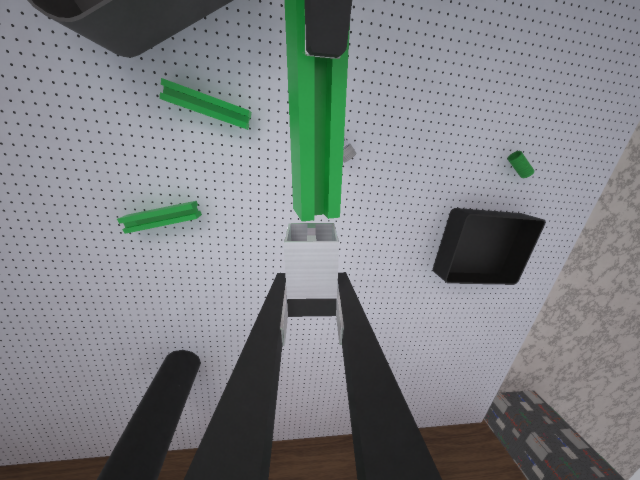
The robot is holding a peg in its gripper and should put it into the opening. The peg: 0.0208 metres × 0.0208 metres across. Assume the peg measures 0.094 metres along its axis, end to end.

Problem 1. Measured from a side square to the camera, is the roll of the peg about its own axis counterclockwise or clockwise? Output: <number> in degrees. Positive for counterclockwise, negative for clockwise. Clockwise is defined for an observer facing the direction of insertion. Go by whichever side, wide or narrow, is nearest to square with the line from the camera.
17
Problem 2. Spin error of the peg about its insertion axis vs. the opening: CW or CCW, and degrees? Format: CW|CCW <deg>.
CCW 16
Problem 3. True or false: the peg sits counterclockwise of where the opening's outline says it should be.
True.
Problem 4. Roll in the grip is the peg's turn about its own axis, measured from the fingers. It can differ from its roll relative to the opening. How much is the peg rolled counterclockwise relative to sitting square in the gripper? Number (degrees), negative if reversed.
0
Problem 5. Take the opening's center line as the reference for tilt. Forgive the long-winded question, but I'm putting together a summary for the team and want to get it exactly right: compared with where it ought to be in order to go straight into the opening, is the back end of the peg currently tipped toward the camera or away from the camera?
Toward
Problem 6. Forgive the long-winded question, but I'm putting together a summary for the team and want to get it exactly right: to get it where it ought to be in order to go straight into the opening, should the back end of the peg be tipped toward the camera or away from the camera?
Away
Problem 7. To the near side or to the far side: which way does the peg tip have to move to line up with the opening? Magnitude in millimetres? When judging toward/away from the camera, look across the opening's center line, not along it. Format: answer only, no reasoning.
11.3 mm to the near side
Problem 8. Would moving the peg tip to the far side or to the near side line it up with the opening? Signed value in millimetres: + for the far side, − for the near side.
-11.3
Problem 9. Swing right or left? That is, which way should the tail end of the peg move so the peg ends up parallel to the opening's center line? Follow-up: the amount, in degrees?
0 degrees
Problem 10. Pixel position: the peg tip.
(315, 212)
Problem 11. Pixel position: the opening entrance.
(311, 231)
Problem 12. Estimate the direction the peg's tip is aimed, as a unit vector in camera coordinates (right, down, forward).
[-0.01, 0.90, 0.44]
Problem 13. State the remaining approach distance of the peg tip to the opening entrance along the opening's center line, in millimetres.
6.5 mm
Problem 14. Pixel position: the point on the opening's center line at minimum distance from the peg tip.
(311, 219)
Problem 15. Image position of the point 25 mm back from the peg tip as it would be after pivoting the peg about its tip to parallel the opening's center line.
(315, 165)
